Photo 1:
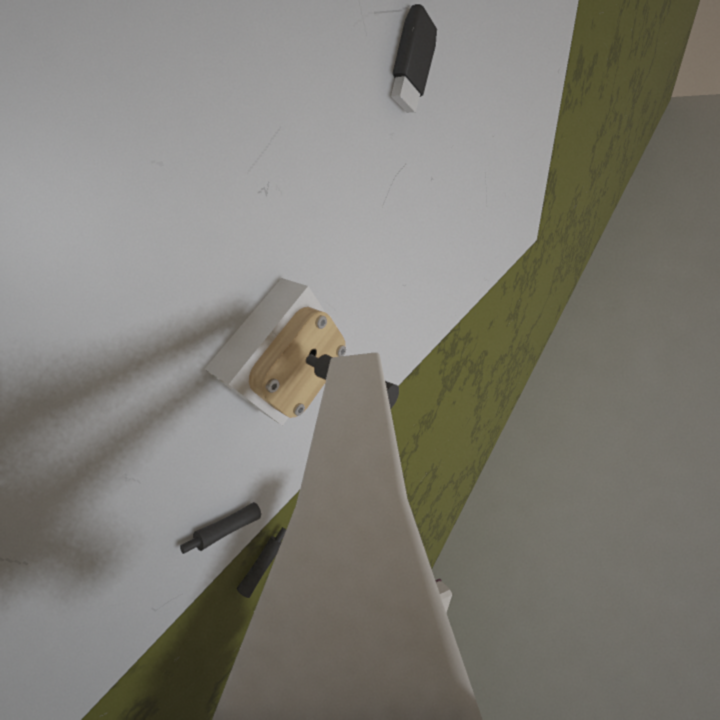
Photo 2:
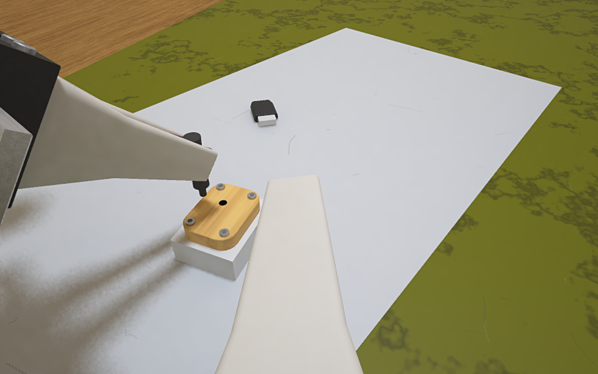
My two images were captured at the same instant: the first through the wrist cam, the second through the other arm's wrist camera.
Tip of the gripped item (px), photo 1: (309, 359)
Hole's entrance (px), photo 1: (312, 353)
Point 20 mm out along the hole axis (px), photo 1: (348, 370)
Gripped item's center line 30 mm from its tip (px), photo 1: (370, 387)
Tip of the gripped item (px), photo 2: (203, 194)
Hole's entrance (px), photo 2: (223, 202)
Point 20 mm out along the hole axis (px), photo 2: (218, 176)
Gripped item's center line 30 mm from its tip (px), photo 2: (194, 151)
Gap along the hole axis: 8.0 mm
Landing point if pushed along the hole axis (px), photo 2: (205, 204)
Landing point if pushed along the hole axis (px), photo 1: (295, 352)

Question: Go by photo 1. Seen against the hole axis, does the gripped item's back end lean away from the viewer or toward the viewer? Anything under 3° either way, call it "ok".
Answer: ok

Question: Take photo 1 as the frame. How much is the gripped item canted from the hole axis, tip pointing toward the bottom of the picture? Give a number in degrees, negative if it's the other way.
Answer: 0

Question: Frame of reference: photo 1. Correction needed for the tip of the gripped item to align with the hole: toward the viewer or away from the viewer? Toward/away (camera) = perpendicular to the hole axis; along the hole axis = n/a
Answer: Away

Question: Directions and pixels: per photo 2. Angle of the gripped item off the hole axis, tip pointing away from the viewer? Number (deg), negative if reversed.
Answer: 0
